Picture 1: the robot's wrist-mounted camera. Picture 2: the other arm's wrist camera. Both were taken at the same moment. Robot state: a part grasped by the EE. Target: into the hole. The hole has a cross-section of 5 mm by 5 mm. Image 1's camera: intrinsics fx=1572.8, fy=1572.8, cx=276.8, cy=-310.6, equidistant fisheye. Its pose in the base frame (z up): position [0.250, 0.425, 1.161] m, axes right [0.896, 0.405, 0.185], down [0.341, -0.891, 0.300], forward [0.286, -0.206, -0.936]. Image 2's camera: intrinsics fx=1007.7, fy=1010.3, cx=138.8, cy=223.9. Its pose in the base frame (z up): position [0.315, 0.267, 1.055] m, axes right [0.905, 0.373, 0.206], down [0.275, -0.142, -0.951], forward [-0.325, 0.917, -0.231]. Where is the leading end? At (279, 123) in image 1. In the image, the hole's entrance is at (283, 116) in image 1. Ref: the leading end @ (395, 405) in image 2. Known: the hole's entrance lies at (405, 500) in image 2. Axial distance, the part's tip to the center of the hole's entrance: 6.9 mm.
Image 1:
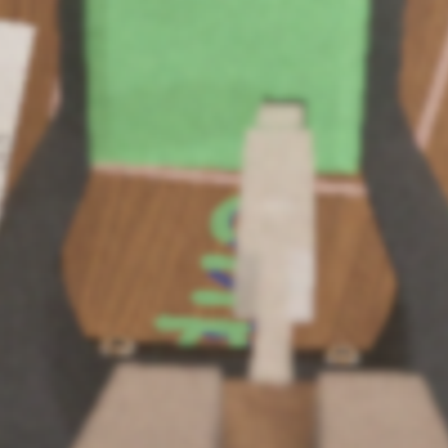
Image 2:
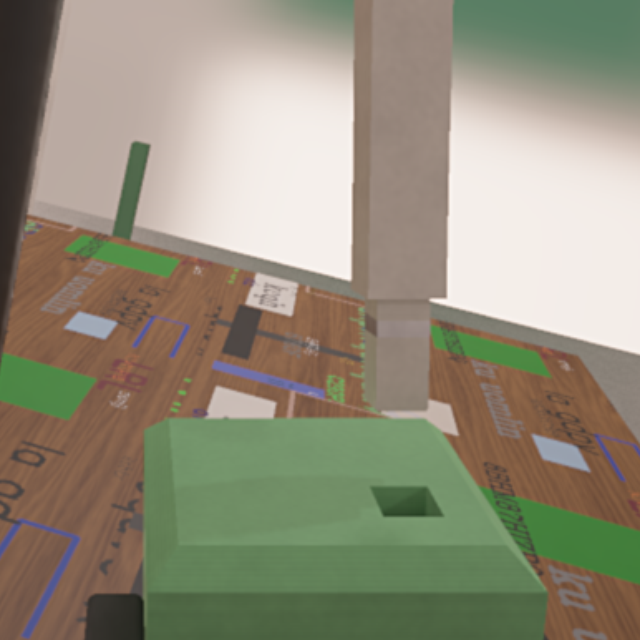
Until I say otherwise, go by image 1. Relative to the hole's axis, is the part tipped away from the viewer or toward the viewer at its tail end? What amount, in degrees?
toward, 11 degrees
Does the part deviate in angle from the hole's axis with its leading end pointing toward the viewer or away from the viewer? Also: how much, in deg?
away, 11 degrees
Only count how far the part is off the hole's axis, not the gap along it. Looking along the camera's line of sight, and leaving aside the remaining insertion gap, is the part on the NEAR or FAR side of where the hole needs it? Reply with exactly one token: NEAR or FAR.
NEAR
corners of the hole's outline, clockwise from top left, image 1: (261, 97), (307, 98), (305, 136), (260, 134)
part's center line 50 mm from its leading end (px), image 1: (270, 378)
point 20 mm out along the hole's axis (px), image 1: (280, 226)
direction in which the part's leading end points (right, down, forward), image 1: [0.01, -0.13, 0.99]
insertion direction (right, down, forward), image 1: [0.02, -0.31, 0.95]
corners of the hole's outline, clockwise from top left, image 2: (369, 486), (427, 486), (444, 516), (383, 516)
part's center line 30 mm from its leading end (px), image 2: (401, 47)
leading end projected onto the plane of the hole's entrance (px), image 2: (390, 479)
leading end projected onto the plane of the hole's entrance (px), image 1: (280, 88)
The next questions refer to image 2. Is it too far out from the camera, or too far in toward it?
Too far out from the camera, 3 mm.
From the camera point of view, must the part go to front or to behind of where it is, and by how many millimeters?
To front, 3 mm
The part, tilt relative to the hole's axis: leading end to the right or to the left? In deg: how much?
right, 3 degrees
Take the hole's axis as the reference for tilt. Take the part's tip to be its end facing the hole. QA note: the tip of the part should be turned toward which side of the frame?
Left
